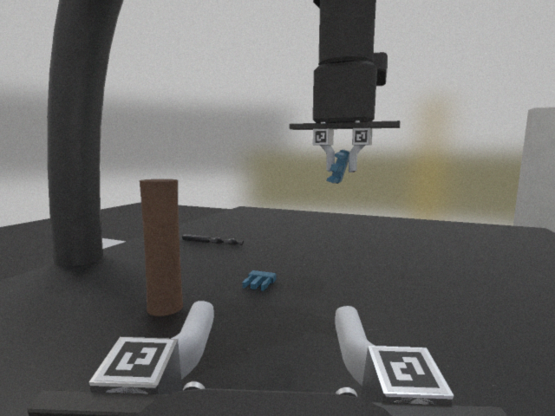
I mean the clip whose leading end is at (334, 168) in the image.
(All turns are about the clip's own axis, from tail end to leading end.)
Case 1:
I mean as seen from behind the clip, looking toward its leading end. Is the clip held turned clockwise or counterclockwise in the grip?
counterclockwise

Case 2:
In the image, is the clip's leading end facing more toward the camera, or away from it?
toward

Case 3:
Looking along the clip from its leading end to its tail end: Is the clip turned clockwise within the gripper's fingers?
yes

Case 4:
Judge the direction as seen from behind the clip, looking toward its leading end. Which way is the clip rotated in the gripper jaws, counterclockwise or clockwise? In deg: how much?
counterclockwise, 17°
